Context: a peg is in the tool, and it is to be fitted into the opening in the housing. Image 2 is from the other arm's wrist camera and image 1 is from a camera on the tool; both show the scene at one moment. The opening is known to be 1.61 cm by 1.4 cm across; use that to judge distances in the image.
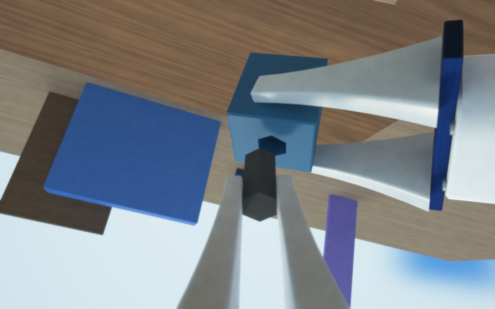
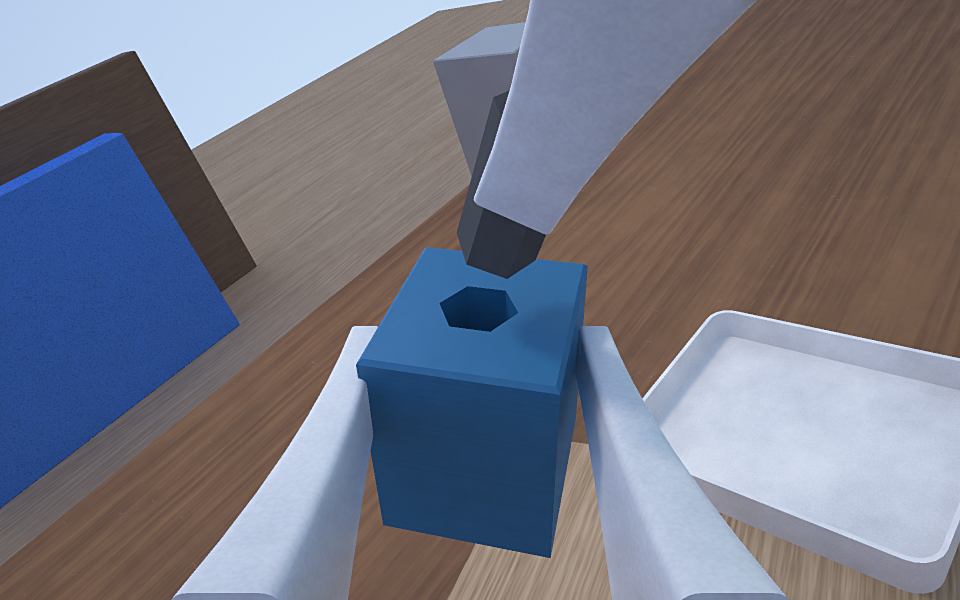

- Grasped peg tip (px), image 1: (260, 161)
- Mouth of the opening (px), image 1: (272, 146)
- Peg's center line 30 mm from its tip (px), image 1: (259, 206)
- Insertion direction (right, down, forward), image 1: [0.24, -0.77, 0.59]
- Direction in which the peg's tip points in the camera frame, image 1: [0.04, -0.56, 0.82]
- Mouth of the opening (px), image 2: (478, 307)
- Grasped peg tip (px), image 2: (496, 246)
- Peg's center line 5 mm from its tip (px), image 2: (502, 228)
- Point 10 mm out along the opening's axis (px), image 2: (477, 265)
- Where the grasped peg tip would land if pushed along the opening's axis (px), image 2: (496, 301)
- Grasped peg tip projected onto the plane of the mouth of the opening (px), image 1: (266, 141)
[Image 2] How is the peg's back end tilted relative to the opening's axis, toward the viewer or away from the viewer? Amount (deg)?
Toward, 17 degrees
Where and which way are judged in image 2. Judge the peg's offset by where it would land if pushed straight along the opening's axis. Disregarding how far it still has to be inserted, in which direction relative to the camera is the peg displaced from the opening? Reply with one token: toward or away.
away
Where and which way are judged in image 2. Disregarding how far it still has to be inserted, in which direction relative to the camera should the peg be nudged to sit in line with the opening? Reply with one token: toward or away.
toward
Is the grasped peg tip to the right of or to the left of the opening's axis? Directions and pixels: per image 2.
Right
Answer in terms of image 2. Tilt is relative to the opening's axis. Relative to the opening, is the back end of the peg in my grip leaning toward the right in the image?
Yes
